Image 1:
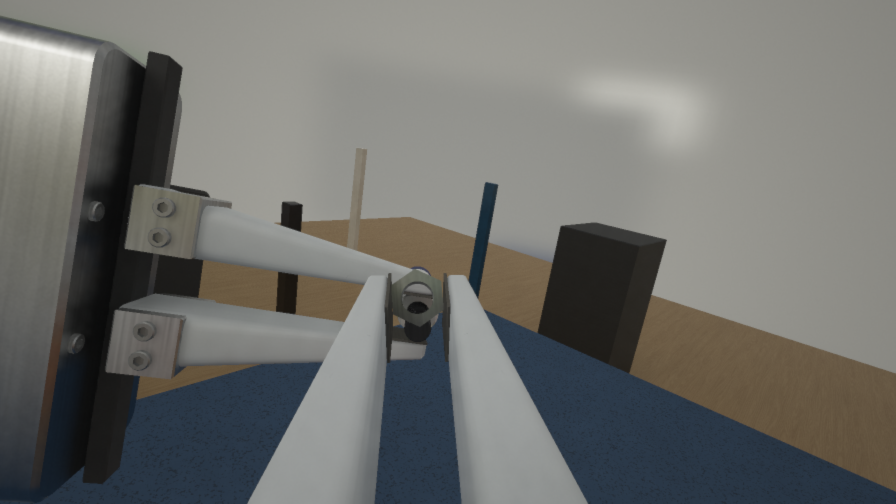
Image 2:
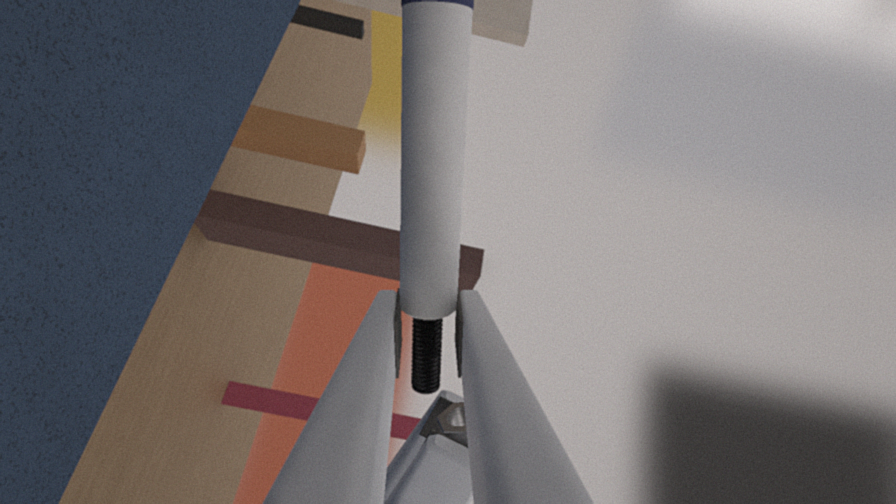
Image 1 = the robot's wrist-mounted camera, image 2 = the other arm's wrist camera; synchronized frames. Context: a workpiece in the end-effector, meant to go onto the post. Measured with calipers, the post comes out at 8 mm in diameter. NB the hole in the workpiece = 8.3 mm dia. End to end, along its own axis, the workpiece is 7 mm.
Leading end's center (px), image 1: x=417, y=299
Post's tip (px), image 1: x=417, y=329
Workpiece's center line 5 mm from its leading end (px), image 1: x=417, y=298
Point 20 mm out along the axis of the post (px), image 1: x=417, y=349
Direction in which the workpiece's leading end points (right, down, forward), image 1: [-0.05, 0.16, 0.99]
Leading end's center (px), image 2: x=461, y=416
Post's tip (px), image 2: x=425, y=386
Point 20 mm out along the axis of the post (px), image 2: x=423, y=446
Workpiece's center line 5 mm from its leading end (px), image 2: x=465, y=431
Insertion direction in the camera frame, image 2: [0.04, -0.95, -0.32]
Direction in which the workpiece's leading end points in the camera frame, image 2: [-0.20, -0.94, -0.27]
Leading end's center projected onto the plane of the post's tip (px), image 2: x=463, y=391
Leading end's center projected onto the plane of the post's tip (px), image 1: x=417, y=294

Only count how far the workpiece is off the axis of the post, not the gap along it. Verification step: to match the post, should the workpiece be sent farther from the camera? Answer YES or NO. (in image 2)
YES

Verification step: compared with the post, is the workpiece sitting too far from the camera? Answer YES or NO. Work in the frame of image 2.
NO

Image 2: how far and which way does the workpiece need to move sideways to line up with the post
10.1 mm left

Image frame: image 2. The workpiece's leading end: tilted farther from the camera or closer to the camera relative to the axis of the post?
Farther

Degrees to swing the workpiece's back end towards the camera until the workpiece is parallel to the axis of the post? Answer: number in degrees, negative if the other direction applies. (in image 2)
-2

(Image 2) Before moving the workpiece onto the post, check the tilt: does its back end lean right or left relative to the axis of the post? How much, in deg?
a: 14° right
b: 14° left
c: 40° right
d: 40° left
a

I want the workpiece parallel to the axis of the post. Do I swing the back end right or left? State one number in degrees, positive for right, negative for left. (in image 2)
-14

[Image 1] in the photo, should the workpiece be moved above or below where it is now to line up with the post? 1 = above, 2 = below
2

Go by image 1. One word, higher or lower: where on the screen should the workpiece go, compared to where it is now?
lower
